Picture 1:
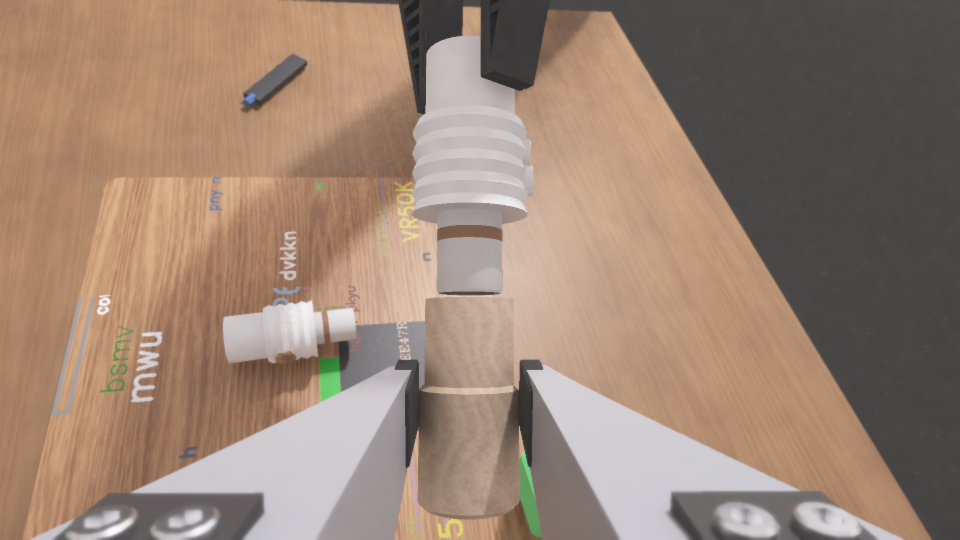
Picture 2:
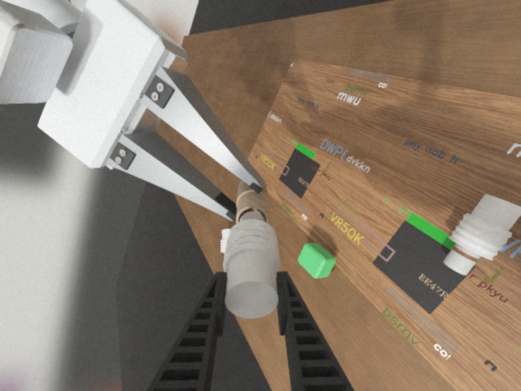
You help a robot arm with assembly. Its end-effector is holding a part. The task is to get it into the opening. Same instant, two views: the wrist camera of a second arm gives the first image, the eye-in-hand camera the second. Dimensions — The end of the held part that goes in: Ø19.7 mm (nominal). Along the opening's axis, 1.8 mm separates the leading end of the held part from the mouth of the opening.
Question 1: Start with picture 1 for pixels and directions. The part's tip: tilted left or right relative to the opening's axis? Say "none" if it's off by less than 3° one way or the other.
none
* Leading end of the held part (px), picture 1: (469, 293)
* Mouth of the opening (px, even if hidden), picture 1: (469, 299)
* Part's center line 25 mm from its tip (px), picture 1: (469, 211)
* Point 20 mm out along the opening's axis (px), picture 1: (469, 233)
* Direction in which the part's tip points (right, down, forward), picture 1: [0.00, 0.99, -0.11]
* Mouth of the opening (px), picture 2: (252, 220)
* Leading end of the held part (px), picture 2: (252, 221)
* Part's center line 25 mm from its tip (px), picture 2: (252, 241)
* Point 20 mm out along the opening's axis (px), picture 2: (252, 235)
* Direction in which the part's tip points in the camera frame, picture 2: [-0.03, -0.43, 0.90]
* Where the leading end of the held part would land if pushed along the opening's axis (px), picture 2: (252, 220)
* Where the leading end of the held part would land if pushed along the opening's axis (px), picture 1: (469, 299)
